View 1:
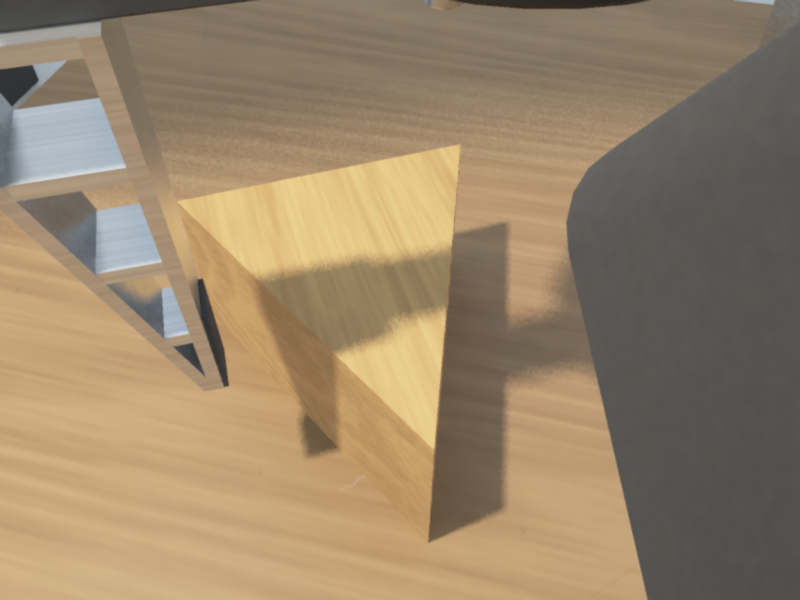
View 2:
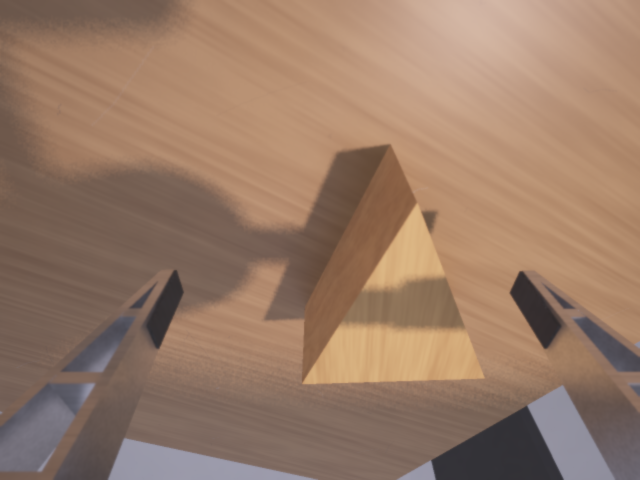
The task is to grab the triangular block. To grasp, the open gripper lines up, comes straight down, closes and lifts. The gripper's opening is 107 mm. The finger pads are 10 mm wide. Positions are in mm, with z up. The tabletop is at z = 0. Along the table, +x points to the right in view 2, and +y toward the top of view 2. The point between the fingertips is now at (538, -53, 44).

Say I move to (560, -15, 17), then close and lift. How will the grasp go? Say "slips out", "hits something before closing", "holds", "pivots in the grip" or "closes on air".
closes on air

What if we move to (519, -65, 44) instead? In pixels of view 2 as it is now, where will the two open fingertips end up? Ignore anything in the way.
(133, 308) and (446, 308)

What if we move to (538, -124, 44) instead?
(219, 399) and (460, 399)

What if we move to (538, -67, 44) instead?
(190, 310) and (500, 311)
